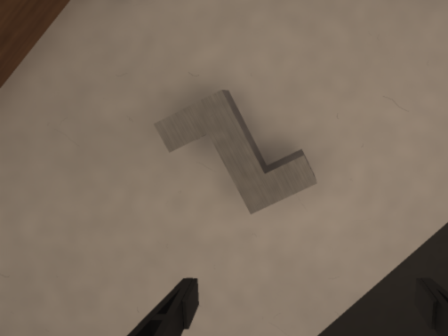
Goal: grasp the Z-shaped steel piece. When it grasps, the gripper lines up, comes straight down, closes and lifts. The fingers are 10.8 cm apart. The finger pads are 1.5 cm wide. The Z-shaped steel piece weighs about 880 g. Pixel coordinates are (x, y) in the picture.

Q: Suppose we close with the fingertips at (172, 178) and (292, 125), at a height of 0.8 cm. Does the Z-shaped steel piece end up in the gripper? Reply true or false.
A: true
